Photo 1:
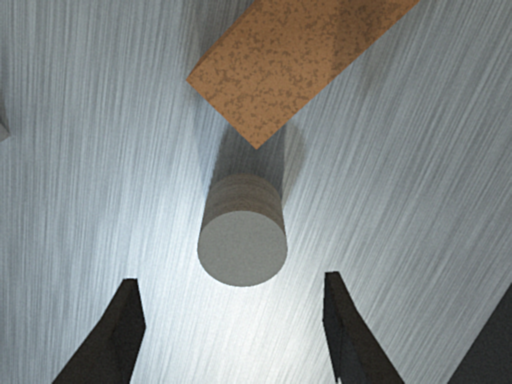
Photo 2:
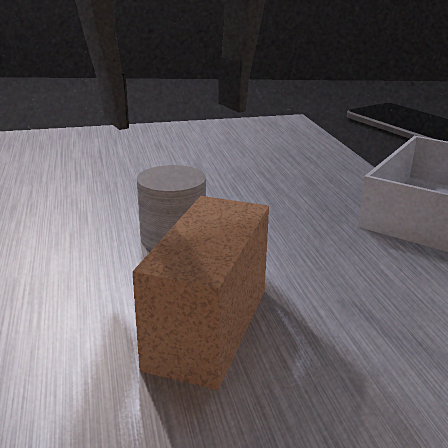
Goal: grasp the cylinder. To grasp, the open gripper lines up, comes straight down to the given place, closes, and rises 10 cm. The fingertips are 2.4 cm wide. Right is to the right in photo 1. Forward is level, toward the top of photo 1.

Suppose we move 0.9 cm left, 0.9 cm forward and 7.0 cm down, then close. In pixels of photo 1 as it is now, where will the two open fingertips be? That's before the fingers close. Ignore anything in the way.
[152, 197] and [284, 192]

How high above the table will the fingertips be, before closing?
1.1 cm

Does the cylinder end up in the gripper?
Yes
